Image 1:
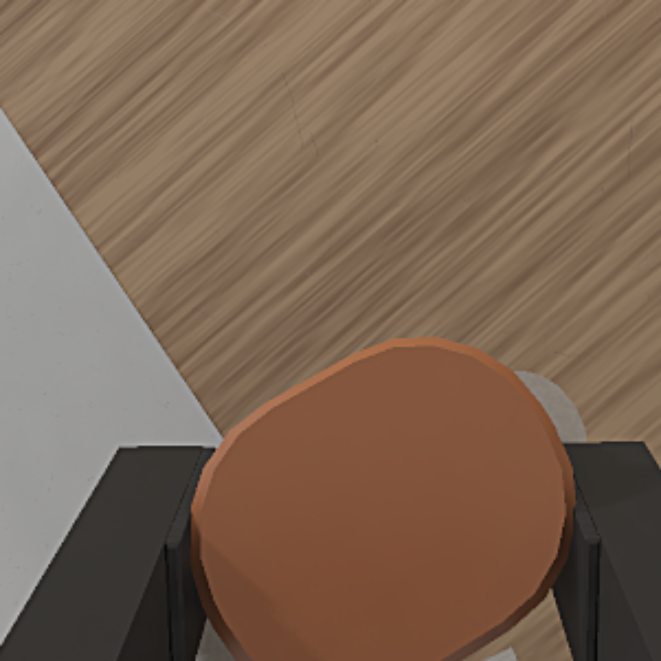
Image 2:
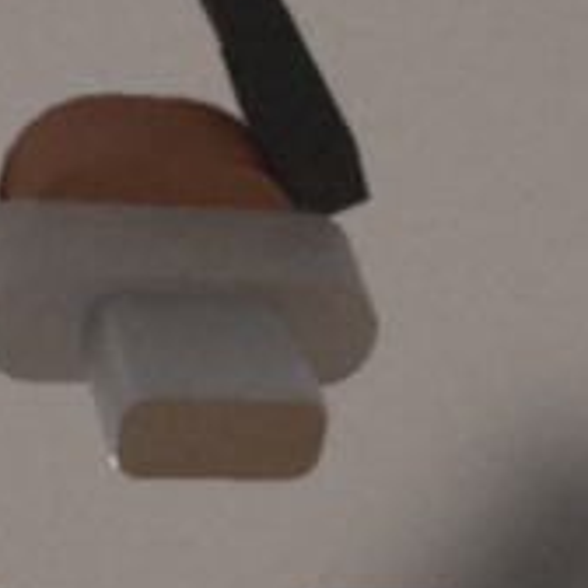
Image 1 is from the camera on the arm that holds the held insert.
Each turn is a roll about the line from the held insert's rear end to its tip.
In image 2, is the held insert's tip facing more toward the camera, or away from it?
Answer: Toward
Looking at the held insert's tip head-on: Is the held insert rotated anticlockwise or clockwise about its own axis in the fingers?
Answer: Clockwise
